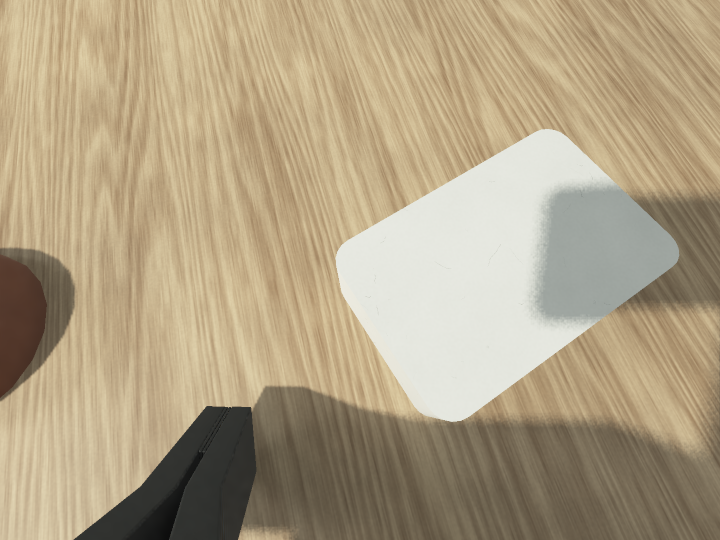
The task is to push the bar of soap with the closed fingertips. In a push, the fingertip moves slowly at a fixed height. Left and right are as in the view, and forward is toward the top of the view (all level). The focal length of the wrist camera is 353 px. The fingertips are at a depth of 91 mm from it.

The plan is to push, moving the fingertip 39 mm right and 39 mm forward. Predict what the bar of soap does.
It slides, and turns clockwise by about 10° (seen from above).
